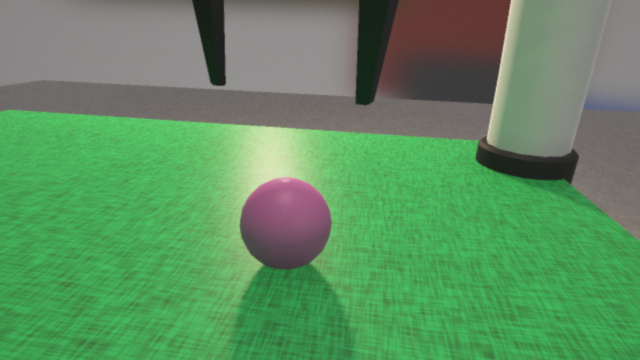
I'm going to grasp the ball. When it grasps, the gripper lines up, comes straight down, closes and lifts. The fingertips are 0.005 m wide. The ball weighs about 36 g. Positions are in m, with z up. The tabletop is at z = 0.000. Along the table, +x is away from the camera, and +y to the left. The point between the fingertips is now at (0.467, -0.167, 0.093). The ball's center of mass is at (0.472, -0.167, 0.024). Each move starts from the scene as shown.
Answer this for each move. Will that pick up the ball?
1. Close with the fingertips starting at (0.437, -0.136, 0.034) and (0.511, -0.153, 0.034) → No.
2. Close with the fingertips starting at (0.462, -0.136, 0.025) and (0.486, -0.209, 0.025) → Yes.
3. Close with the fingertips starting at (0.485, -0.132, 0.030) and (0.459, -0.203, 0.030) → Yes.
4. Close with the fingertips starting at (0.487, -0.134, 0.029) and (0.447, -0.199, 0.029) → Yes.
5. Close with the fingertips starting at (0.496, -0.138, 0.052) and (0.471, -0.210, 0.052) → No.
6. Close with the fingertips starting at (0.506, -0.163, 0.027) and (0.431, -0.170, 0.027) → Yes.
